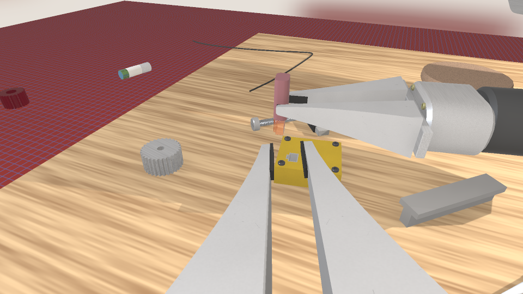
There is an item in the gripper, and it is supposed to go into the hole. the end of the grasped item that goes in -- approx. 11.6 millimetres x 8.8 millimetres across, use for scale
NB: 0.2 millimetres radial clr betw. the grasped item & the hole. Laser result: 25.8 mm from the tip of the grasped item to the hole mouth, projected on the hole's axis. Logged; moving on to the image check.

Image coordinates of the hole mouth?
(293, 157)

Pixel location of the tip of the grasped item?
(280, 131)

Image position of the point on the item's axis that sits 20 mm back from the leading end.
(281, 110)

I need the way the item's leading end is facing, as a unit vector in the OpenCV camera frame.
[-0.01, 0.83, 0.56]

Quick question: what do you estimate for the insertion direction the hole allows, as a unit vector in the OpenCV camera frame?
[-0.01, 0.83, 0.56]

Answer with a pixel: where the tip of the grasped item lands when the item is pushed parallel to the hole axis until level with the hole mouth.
(279, 155)

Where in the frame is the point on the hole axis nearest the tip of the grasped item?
(295, 133)

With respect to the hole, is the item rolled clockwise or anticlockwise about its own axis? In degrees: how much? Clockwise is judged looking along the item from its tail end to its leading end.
Unclear from this view: probably between 19° clockwise and 13° anticlockwise. I'd look again from closer, or from another side.

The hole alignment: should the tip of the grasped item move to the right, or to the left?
Right

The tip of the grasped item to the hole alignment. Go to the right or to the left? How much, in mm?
13.0 mm right

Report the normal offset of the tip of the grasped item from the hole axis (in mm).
13.1
